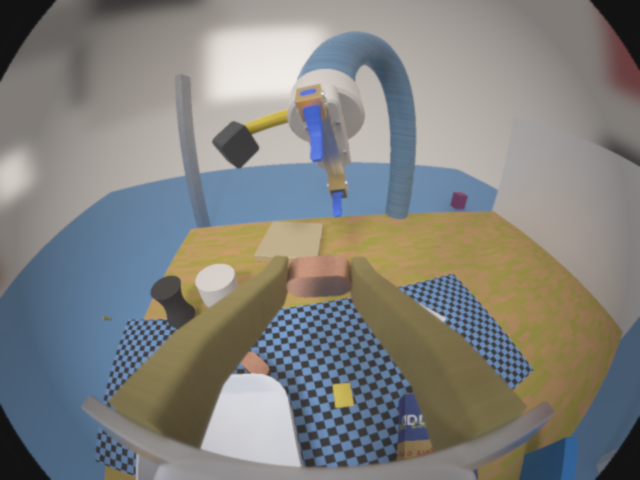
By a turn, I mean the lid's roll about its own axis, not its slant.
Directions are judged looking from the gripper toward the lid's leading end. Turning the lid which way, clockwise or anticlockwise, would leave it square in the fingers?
clockwise
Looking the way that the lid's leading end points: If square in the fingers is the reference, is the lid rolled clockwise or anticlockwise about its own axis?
anticlockwise
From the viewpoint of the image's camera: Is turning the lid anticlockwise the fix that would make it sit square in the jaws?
no
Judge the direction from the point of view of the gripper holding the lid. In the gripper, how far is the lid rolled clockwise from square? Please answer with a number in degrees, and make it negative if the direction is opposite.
-6.5
